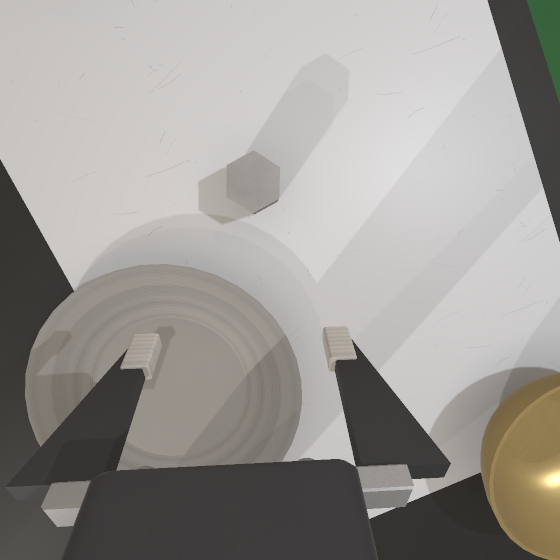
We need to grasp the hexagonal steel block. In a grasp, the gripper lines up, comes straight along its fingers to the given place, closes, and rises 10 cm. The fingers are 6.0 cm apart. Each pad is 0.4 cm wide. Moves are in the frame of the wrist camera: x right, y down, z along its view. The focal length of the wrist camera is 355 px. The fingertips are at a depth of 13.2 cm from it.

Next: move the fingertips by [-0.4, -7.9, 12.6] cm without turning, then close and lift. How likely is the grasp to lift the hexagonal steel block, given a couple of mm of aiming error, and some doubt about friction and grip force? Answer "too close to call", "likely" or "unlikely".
too close to call

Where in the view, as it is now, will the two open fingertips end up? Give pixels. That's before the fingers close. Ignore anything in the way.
[213, 201] and [296, 199]

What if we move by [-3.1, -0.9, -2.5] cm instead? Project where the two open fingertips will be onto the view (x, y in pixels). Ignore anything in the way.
[29, 324] and [230, 316]

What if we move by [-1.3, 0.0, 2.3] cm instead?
[148, 330] and [286, 325]

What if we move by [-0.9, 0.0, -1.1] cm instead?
[125, 344] and [301, 337]

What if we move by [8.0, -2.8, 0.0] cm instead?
[376, 263] and [534, 258]

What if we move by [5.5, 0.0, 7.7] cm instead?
[298, 317] and [399, 313]

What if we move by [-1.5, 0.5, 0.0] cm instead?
[121, 354] and [283, 347]

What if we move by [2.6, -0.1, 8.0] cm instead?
[249, 314] and [349, 311]

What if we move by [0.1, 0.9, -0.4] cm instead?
[160, 367] and [327, 360]
